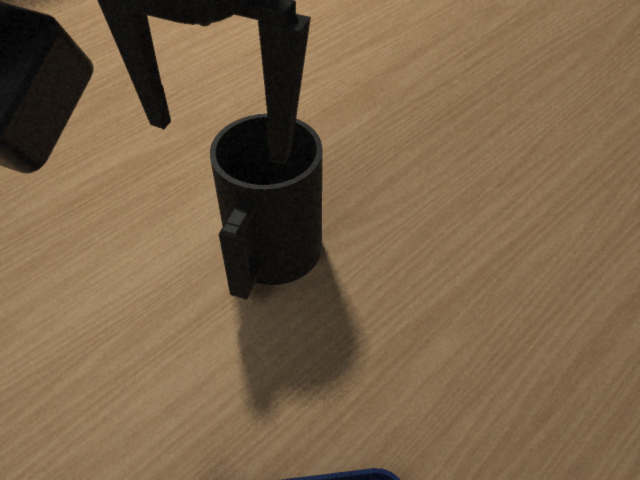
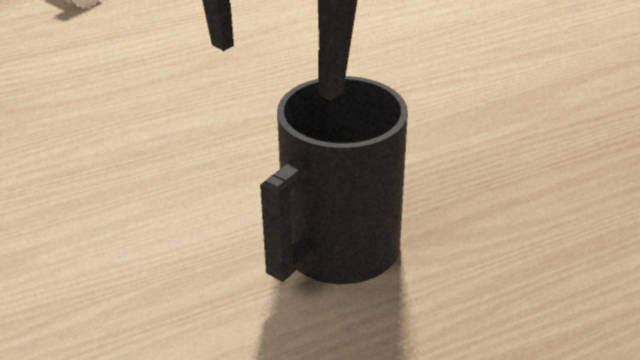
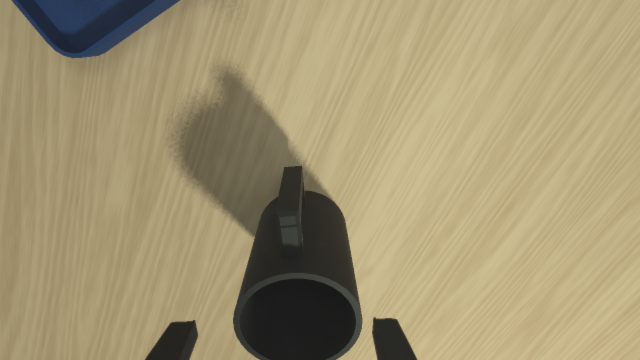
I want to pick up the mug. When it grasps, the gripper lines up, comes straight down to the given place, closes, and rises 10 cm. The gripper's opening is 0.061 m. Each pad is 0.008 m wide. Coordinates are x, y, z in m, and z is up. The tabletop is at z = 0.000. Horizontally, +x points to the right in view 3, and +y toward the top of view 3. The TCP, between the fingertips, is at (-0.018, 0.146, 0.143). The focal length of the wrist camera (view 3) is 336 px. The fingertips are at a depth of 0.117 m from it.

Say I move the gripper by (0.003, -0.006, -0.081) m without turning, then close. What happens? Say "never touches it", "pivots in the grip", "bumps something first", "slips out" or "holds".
holds
